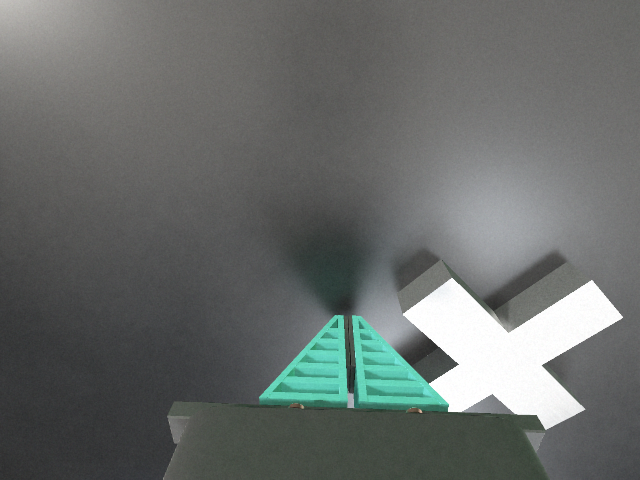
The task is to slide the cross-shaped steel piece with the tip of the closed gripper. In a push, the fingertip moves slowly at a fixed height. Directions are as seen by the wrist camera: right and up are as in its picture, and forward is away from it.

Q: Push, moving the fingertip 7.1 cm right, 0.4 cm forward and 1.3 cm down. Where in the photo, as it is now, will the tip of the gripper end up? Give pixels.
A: [508, 356]

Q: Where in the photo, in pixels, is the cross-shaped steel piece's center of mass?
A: [492, 352]

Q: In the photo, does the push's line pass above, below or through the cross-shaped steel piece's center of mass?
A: Through it

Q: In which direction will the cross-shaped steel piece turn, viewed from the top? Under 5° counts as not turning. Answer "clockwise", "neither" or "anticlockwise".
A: neither

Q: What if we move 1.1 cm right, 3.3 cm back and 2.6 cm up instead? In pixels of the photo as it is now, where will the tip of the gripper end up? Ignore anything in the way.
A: [386, 276]

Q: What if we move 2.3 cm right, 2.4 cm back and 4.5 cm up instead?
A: [415, 221]

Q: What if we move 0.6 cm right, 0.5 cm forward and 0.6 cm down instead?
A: [360, 339]

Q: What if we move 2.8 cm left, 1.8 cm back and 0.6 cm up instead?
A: [276, 325]

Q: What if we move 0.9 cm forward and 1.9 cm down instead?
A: [345, 364]
